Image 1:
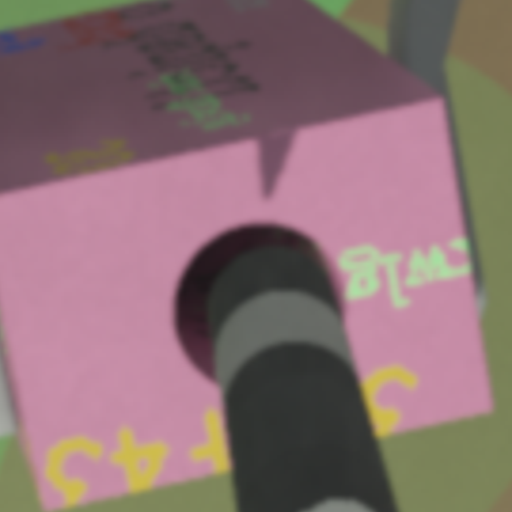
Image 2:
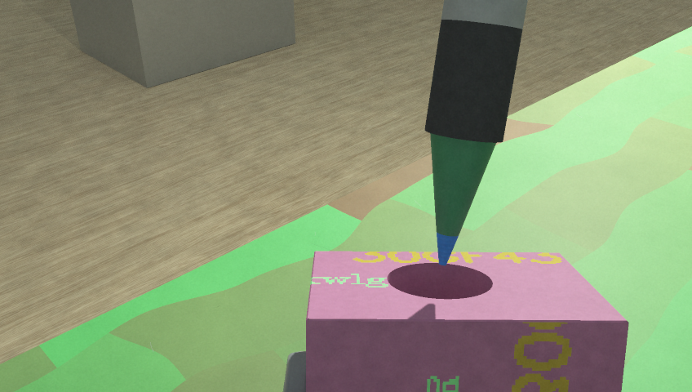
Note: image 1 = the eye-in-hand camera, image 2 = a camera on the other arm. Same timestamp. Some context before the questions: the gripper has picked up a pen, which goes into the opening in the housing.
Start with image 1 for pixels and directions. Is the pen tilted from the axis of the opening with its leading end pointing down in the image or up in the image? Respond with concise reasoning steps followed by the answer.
Leading end at [261, 256]
30 mm back along its center line: [290, 391]
If it were straight, that would be at [354, 372]
The difference has a component of 17.8 px down in the image
At about 18.35 px/mm, that's 17.8 / 18.35 = 1.0 mm
Its back end leans asin(1.0 / 30) = 2° that way, so its leading end points up in the image
=> up
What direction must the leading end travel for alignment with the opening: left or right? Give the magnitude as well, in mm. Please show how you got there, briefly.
Leading end at [261, 256], opening at [259, 309]
Gap along the axis ≈ 3.1 mm
Pushed straight in, it lands at [253, 245]
Its miss has a component of 6.3 px left
Scale that way ≈ 15.71 px/mm
Offset = 6.3 / 15.71 = 0.4 mm
=> right, 0.4 mm
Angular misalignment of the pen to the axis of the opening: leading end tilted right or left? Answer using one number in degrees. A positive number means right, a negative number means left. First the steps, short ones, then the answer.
Leading end at [261, 256]
30 mm back along its center line: [290, 391]
If it were straight, that would be at [354, 372]
The difference has a component of 62.5 px left
At about 18.59 px/mm, that's 62.5 / 18.59 = 3.4 mm
Its back end leans asin(3.4 / 30) = 7° that way, so its leading end points right
=> 7
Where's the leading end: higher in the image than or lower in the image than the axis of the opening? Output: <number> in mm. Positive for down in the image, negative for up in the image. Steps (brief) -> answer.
Leading end at [261, 256], opening at [259, 309]
Gap along the axis ≈ 3.1 mm
Pushed straight in, it lands at [253, 245]
Its miss has a component of 63.4 px up in the image
Scale that way ≈ 15.63 px/mm
Offset = 63.4 / 15.63 = 4.1 mm
=> -4.1
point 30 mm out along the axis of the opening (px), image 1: [349, 430]
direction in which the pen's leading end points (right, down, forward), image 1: [-0.03, -0.34, 0.94]
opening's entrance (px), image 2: [439, 279]
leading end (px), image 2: [442, 264]
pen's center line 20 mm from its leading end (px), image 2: [475, 62]
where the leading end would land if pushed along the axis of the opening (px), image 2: [441, 293]
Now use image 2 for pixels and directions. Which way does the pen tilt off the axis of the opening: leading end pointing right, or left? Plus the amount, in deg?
left, 6°
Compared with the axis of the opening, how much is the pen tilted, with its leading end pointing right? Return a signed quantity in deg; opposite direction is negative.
-6
